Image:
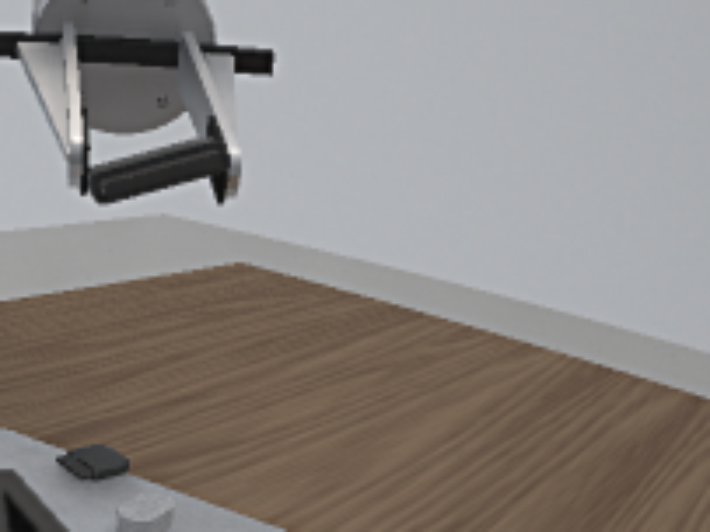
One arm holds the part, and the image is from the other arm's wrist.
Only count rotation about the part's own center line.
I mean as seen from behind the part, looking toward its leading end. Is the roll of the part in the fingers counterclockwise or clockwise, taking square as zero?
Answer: clockwise
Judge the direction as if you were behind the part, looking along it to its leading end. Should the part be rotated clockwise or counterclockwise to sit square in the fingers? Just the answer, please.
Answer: counterclockwise
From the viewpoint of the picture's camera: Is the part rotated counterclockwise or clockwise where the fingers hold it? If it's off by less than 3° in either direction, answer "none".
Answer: counterclockwise
